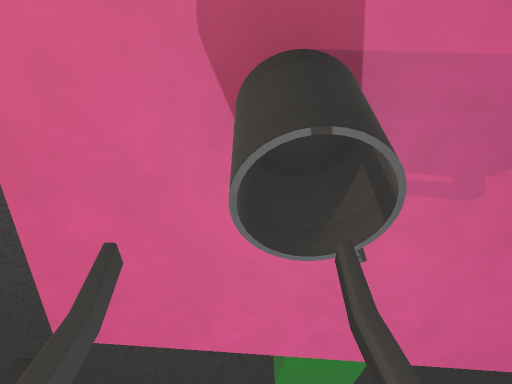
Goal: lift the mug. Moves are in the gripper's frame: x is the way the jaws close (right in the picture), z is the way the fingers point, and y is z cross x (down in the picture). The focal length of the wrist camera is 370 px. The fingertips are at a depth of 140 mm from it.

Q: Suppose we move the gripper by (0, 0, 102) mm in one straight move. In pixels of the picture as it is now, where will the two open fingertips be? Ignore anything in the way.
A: (167, 121) and (306, 120)

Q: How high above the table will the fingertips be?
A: 18 mm

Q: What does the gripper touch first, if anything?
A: Nothing
